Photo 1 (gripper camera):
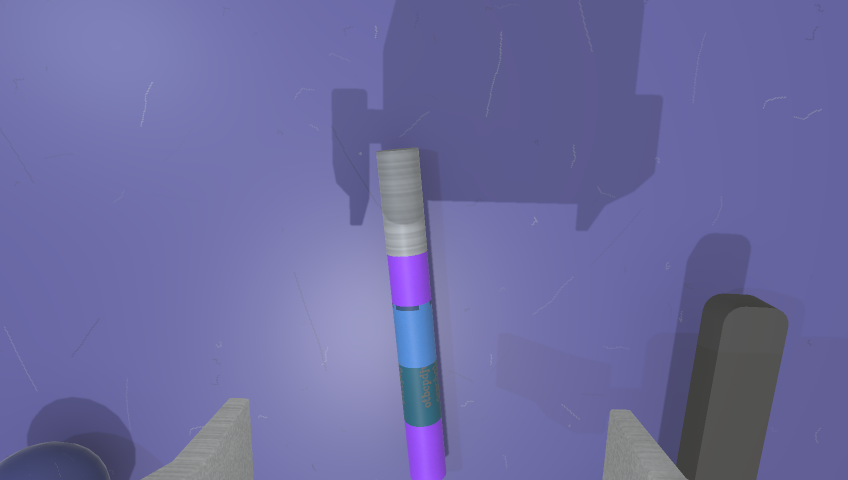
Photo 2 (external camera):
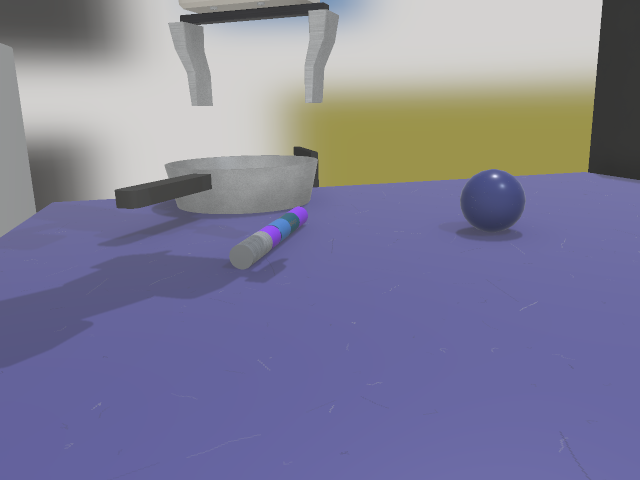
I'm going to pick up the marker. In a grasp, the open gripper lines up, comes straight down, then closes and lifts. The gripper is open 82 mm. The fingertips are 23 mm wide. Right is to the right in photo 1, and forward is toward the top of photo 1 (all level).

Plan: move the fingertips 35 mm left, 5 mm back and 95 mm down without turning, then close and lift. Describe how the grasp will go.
It's held firmly, and lifts cleanly.

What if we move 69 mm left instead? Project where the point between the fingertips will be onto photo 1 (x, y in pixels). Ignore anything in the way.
(134, 444)

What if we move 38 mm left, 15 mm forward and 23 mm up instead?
(219, 447)
